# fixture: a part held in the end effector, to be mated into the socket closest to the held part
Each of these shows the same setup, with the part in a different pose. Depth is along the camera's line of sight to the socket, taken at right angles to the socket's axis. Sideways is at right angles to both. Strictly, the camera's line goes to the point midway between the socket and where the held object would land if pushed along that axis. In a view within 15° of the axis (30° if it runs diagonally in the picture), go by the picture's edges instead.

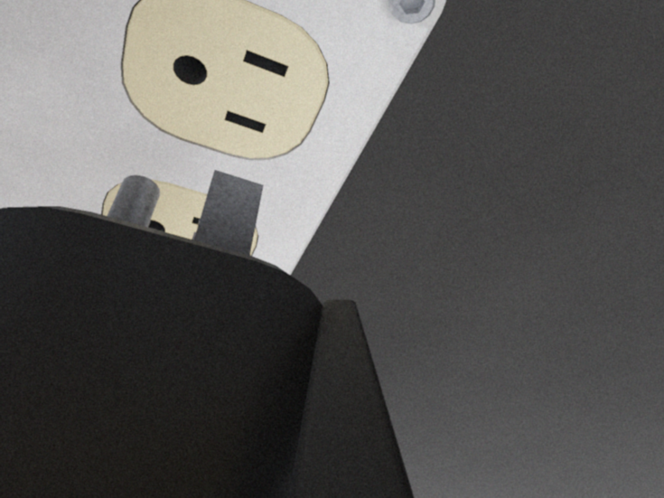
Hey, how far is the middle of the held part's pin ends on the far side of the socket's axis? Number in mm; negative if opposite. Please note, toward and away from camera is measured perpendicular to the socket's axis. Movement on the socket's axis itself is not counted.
0
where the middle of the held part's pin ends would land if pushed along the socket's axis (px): (226, 81)
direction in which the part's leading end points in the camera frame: [0.01, -0.74, 0.68]

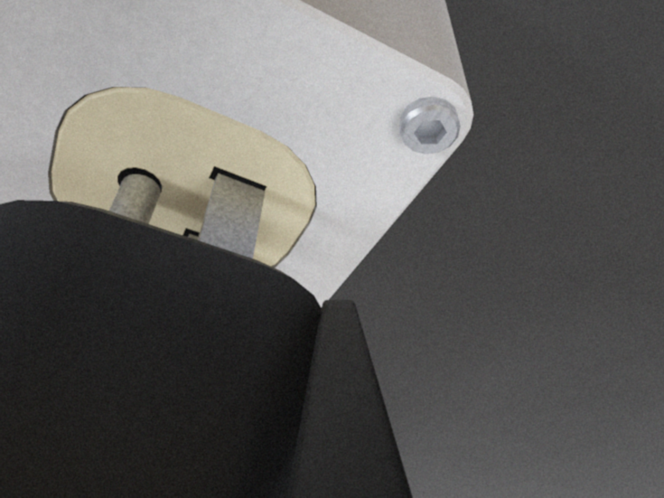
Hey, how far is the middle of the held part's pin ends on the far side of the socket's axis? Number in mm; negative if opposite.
0
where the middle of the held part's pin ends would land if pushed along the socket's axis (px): (187, 200)
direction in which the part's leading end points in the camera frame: [0.00, -0.72, 0.69]

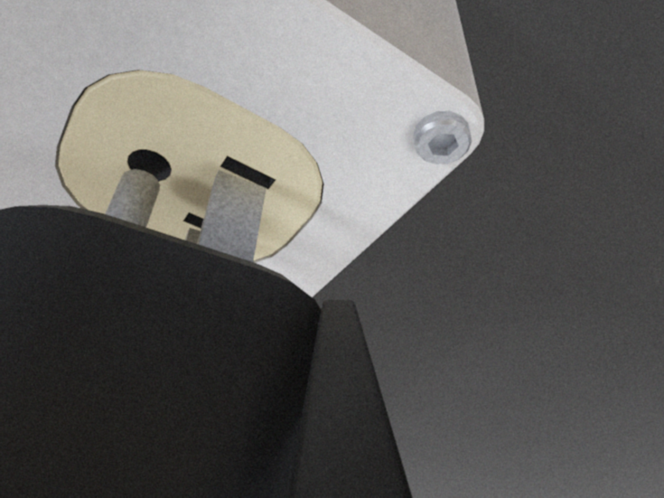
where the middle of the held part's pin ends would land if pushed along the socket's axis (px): (191, 185)
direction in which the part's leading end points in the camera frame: [0.01, -0.76, 0.65]

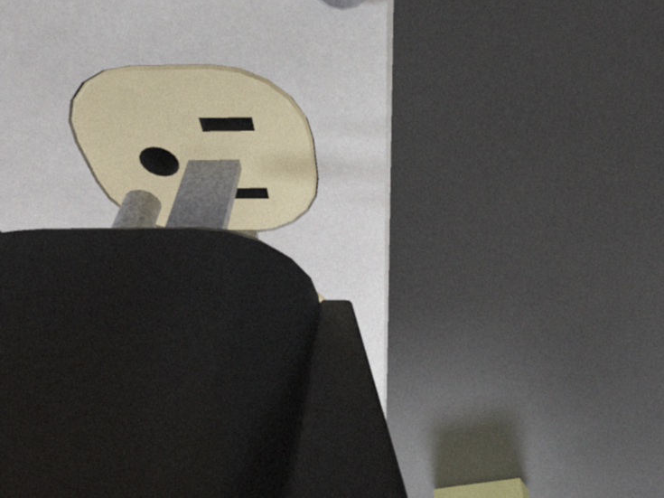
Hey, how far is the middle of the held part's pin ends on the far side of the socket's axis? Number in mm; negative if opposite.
0
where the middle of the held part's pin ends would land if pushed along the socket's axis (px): (200, 161)
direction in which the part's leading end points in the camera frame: [0.01, -0.74, 0.68]

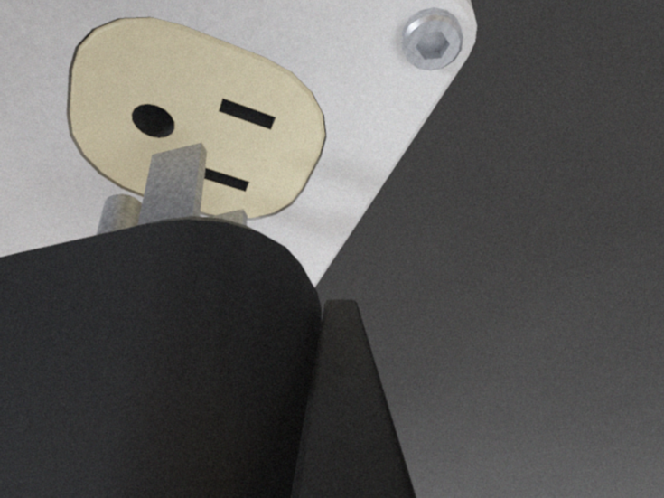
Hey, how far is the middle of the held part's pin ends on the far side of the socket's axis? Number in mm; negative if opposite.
+4
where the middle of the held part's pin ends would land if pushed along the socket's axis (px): (180, 154)
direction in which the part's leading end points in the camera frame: [-0.10, -0.78, 0.62]

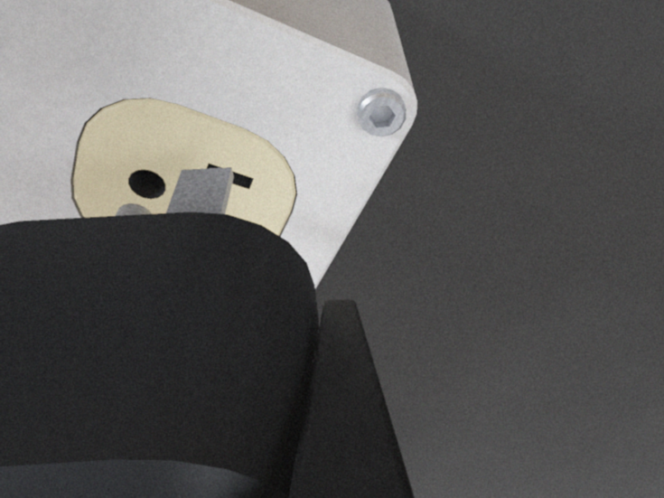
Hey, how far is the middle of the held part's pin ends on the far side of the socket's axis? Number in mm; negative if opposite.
-6
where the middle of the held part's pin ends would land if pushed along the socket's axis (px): (195, 167)
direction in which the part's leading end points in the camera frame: [-0.05, -0.64, 0.77]

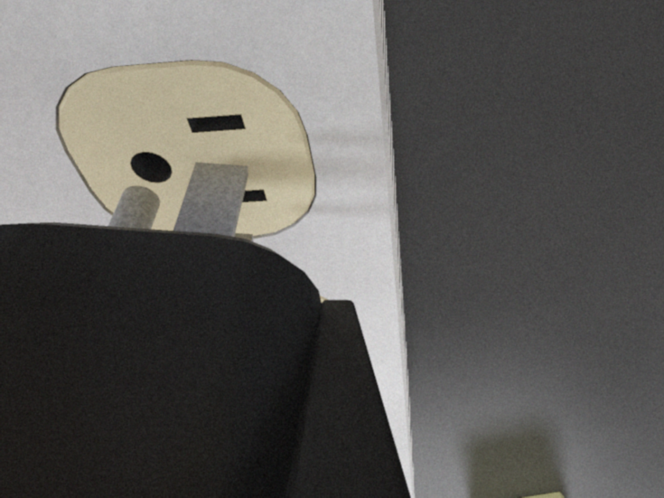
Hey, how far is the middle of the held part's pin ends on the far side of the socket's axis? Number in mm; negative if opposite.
+1
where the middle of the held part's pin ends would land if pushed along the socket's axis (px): (196, 174)
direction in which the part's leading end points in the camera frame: [0.01, -0.74, 0.68]

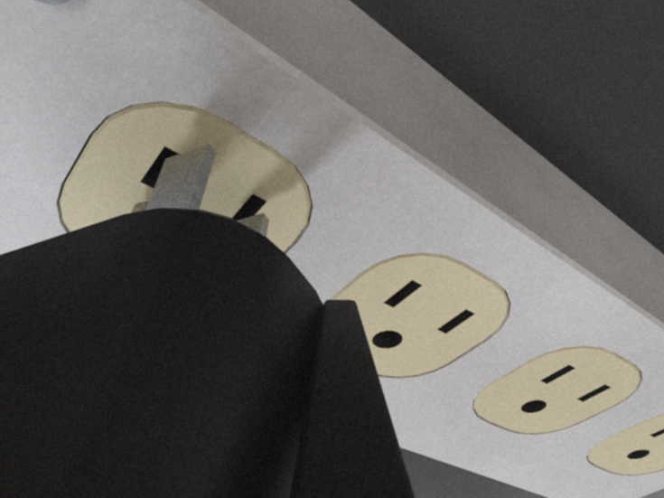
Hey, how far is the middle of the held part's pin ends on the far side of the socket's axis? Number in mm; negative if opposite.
-4
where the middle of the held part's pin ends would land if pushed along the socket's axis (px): (189, 192)
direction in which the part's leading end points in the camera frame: [0.01, -0.74, 0.68]
